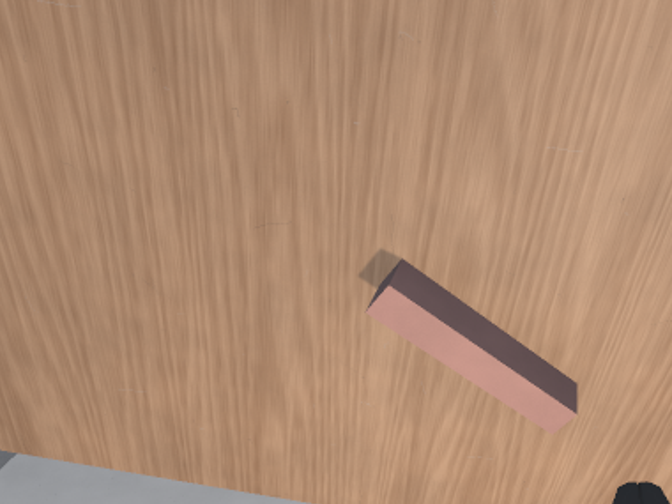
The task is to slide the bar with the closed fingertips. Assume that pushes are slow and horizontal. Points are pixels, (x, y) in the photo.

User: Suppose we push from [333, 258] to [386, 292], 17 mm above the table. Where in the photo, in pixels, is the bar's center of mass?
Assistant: [481, 351]

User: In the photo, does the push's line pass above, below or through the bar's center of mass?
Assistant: Through it

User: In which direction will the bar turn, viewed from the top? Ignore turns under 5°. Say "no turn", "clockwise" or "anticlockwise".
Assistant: no turn
